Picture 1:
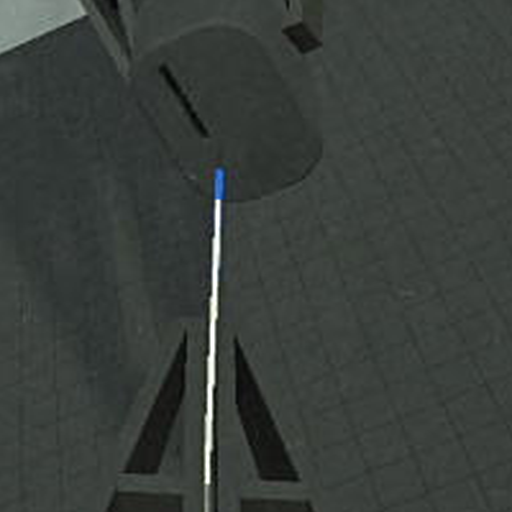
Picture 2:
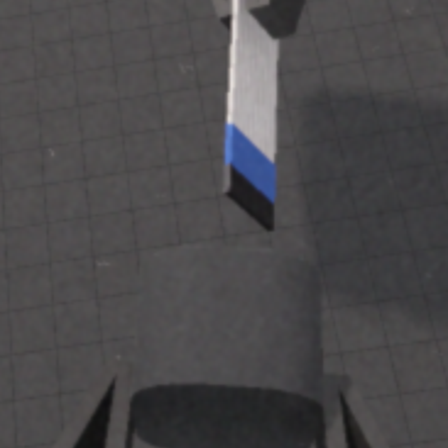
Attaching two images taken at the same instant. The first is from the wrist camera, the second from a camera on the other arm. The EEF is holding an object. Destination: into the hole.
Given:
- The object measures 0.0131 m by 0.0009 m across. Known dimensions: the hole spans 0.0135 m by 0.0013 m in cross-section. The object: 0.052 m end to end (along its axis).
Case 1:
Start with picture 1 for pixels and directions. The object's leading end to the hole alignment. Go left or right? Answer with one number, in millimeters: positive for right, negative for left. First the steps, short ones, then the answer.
Tip at (218, 190), hole at (183, 104)
Gap along the axis ≈ 12.1 mm
Pushed straight in, it lands at (219, 137)
Its miss has a component of 36.9 px right
Scale that way ≈ 7.1 px/mm
Offset = 36.9 / 7.1 = 5.2 mm
=> -5.2
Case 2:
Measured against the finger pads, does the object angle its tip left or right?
right
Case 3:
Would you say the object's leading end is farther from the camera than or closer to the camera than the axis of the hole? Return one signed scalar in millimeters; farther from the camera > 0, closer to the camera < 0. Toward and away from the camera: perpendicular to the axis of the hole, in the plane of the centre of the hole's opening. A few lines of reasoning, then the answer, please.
Picture 1: tip at (218, 190), hole at (183, 104)
Picture 2: tip at (249, 212), hole at (266, 280)
Let g be the gap along the axis, d the offset away from picture 1's camera, and s the offset to the right in picture 1
s ≈ 5.2 mm
In picture 1 it looks 11.1 mm out along the axis: 0.56 g + 0.83 d - 0.02 s = 11.1
In picture 2 it looks 8.7 mm out along the axis: 0.93 g - 0.33 d - 0.16 s = 8.7
Solving: g = 12.1 mm, d = 5.3 mm
=> +5.3
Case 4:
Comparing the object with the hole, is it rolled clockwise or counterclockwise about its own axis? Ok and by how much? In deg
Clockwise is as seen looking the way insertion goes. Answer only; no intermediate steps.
clockwise, 29°
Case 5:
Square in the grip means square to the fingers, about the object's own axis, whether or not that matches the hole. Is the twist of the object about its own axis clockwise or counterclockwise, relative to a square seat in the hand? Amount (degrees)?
0°
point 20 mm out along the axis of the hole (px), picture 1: (178, 193)
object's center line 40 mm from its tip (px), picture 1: (209, 431)
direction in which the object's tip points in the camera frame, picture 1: [0.12, -0.48, 0.87]
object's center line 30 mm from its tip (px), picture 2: (256, 22)
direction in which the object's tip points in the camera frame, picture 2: [-0.10, 0.84, -0.54]
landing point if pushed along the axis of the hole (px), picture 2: (247, 300)
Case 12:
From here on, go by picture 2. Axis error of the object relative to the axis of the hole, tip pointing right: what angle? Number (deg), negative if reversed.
-1
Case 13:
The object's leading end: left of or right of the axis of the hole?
left
